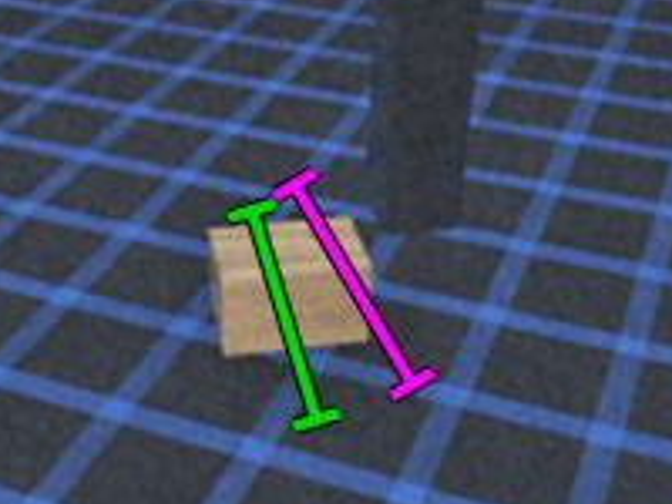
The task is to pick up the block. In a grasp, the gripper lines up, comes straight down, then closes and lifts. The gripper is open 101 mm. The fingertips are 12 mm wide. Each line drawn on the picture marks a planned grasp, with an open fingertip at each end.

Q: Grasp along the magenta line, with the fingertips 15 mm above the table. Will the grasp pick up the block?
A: Yes
